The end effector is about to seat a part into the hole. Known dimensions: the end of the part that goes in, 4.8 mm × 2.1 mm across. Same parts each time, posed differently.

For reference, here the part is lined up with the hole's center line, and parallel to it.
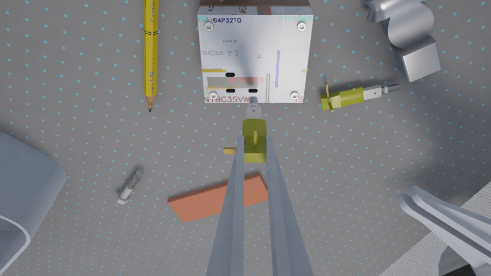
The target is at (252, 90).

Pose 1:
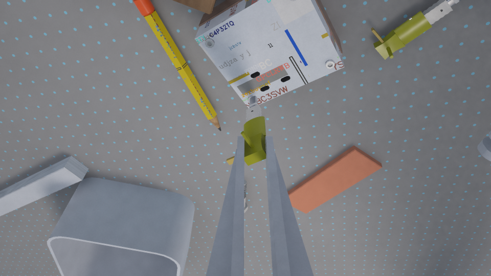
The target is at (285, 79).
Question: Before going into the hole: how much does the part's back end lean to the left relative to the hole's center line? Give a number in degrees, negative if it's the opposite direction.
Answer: -5
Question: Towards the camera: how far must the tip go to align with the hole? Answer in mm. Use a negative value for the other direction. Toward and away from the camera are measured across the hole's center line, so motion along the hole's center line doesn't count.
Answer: +12
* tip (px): (253, 97)
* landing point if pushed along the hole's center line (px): (253, 95)
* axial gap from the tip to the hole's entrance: 2 mm

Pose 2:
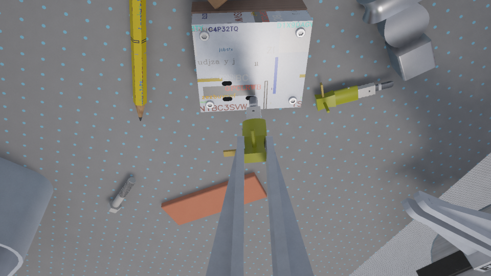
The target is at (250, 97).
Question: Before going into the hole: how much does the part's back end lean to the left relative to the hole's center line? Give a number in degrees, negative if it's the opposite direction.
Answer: +4
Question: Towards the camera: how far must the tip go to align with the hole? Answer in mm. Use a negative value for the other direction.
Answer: 0
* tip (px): (253, 97)
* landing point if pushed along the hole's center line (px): (253, 97)
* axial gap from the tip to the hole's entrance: 0 mm

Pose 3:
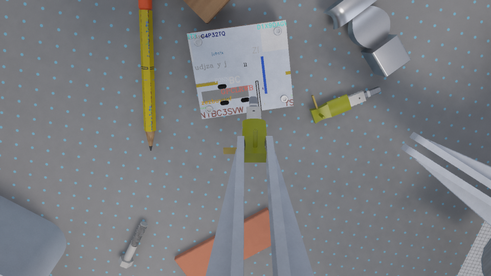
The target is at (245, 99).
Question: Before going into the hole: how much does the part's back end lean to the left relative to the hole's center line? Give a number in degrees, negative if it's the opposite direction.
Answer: +4
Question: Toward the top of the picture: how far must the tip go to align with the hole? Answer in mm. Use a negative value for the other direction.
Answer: -5
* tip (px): (253, 97)
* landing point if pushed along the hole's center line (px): (250, 91)
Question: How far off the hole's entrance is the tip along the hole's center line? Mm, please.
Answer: Can't tell exactly when looking along the axis: about 2 to 24 mm. A side view would settle it.

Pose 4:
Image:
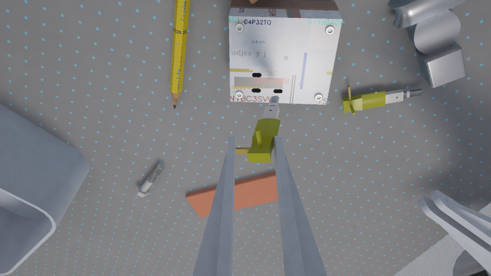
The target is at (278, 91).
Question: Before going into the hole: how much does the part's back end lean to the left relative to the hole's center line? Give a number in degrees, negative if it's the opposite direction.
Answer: +10
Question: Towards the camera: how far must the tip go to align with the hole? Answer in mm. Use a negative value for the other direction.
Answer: -4
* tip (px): (275, 96)
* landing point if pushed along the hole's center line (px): (274, 85)
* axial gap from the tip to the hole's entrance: 12 mm

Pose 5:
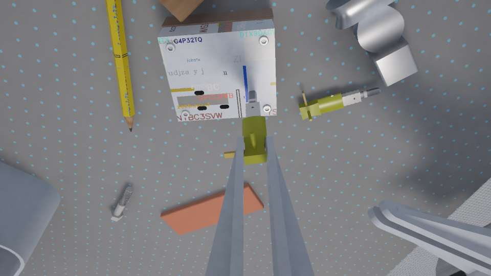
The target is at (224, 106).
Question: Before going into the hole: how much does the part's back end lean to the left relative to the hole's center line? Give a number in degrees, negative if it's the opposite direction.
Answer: -1
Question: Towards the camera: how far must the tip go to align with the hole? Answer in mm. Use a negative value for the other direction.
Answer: -11
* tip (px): (252, 91)
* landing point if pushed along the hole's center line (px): (252, 91)
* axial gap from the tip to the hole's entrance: 0 mm

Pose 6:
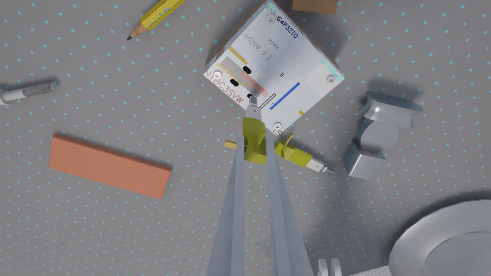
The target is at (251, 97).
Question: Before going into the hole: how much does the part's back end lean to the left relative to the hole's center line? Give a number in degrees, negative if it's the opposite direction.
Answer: 0
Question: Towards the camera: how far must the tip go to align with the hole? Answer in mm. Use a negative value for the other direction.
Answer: -1
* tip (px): (253, 97)
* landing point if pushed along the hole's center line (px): (253, 95)
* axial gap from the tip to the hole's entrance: 2 mm

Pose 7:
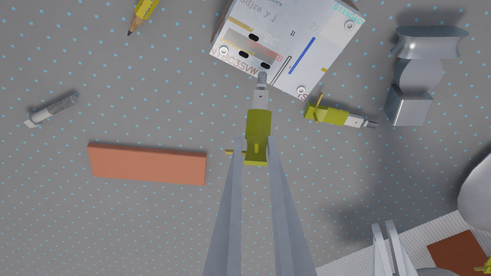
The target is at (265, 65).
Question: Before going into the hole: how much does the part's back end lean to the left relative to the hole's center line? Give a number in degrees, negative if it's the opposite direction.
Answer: +8
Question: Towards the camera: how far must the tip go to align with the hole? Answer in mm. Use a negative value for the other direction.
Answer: +2
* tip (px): (262, 72)
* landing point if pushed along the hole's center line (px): (262, 70)
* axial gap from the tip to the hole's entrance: 2 mm
